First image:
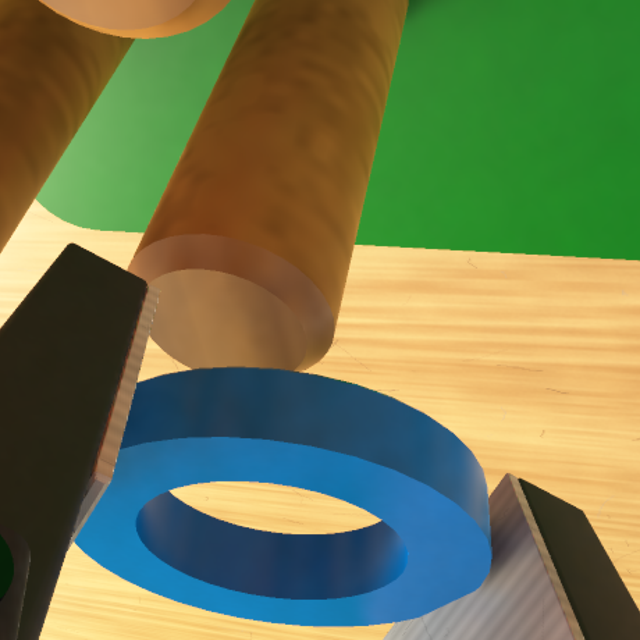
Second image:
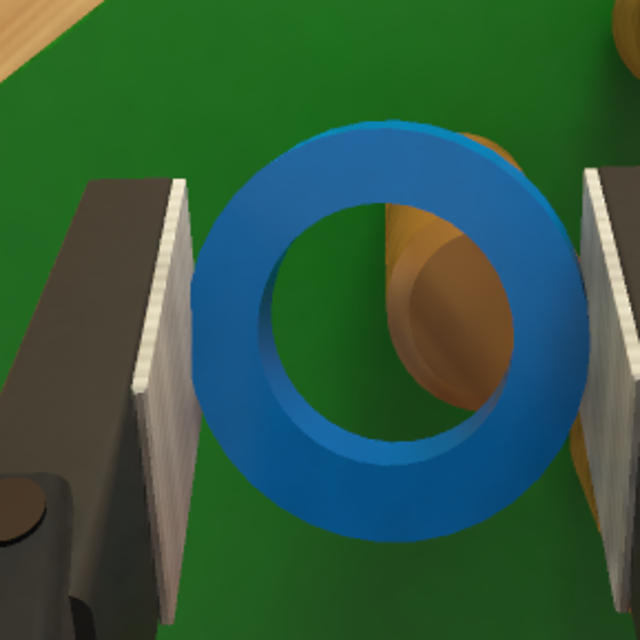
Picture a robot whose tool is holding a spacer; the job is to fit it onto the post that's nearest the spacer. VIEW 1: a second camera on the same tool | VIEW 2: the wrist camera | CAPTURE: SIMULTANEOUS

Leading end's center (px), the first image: (277,478)
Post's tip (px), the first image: (221,329)
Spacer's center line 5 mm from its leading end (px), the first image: (270,541)
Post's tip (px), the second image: (491,312)
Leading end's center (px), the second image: (392,316)
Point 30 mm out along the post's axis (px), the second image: (524,419)
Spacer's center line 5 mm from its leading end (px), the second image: (384,332)
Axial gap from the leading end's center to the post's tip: 9 mm
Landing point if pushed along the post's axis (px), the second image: (391,291)
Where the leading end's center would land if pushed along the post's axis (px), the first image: (300,386)
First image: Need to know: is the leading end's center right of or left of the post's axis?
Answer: Right
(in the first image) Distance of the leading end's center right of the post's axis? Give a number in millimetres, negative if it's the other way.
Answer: 8
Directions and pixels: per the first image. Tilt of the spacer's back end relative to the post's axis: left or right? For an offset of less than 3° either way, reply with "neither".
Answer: Right
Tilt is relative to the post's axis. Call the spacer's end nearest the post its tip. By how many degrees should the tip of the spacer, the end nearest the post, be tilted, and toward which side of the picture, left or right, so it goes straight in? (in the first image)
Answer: 7° to the right
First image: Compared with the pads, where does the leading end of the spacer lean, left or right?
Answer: Left
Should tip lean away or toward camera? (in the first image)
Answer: away
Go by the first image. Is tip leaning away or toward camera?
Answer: toward
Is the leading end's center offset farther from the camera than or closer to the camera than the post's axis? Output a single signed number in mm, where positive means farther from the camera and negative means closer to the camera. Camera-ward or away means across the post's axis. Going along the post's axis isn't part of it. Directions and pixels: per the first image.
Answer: 5
